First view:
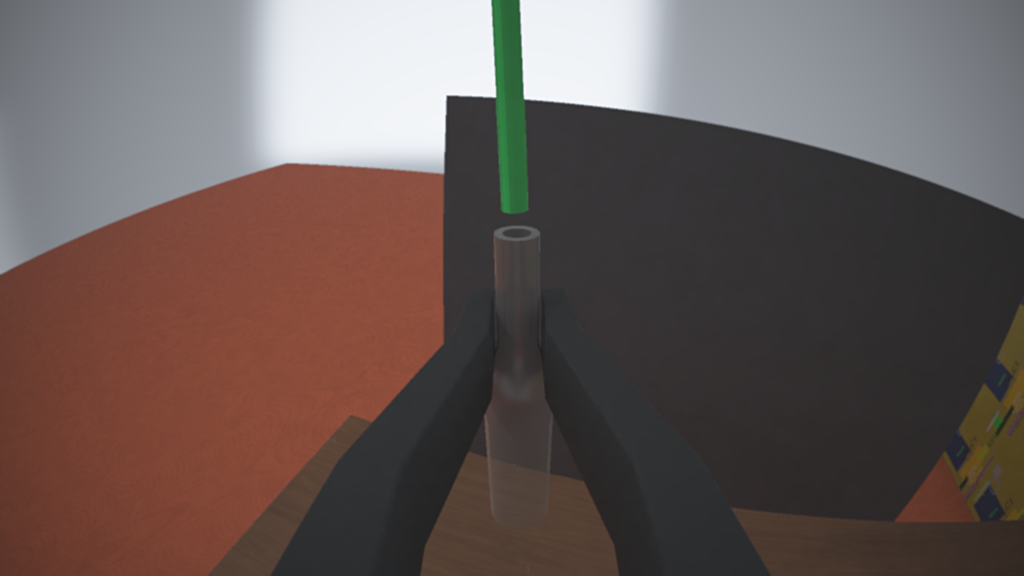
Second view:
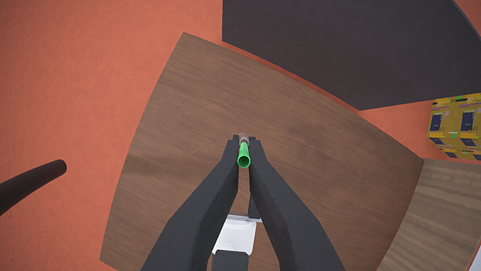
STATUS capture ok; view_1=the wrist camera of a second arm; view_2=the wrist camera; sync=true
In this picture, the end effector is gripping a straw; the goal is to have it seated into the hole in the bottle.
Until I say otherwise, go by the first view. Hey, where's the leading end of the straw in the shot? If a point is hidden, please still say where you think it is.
(514,209)

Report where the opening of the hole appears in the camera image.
(516,233)

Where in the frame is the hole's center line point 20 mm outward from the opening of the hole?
(515,155)

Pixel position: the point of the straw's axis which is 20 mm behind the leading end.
(511,128)

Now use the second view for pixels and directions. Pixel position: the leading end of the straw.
(243,144)

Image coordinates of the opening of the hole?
(244,142)

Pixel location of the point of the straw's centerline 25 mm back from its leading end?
(243,146)

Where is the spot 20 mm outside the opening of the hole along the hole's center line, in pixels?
(244,143)

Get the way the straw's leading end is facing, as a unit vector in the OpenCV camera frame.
[0.02, -0.03, 1.00]

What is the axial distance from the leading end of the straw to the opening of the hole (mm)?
7

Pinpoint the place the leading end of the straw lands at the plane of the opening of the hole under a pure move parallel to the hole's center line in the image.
(243,144)

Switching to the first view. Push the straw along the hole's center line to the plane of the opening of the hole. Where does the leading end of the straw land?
(515,235)

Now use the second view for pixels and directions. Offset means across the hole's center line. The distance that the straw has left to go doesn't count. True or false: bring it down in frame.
False

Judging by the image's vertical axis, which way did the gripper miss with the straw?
Down

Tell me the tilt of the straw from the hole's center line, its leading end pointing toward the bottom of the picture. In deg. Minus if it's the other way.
-0.7

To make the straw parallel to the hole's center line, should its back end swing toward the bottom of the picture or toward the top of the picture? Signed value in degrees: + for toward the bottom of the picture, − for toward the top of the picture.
-0.7

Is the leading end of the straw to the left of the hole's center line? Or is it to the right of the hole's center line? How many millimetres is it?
1 mm left

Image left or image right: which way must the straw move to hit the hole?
Image right

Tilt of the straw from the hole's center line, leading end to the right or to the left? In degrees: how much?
1.7 degrees right

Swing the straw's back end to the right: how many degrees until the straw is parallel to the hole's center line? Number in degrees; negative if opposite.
1.7
